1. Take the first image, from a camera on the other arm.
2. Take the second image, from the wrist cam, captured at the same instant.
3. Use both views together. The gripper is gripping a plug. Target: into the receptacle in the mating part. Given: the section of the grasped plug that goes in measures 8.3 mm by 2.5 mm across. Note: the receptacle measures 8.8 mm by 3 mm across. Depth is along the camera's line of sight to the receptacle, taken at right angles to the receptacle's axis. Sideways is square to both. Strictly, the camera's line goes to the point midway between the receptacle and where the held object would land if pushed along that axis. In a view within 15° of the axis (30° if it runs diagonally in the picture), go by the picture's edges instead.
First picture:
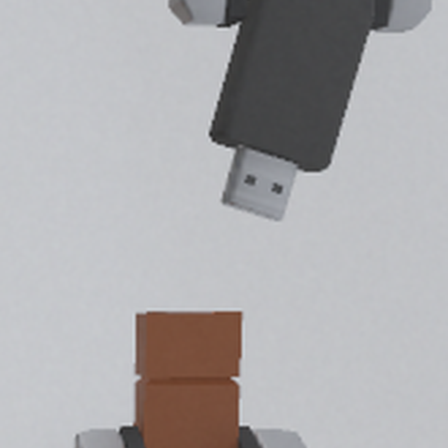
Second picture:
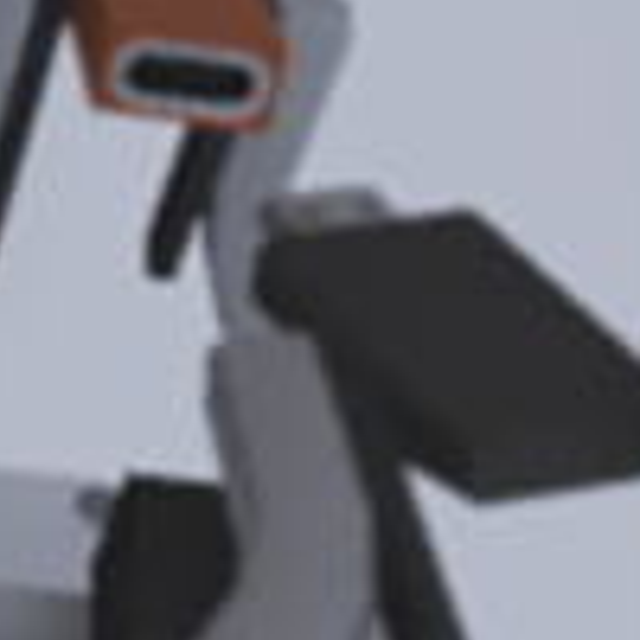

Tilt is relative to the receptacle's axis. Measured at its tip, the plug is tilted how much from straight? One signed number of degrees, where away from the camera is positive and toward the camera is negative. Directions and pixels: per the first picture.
-5.3°
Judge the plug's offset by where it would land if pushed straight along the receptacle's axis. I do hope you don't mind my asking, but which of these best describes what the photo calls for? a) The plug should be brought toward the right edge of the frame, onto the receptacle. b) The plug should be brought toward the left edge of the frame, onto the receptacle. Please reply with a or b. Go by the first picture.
b
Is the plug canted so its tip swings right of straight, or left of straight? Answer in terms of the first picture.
Left
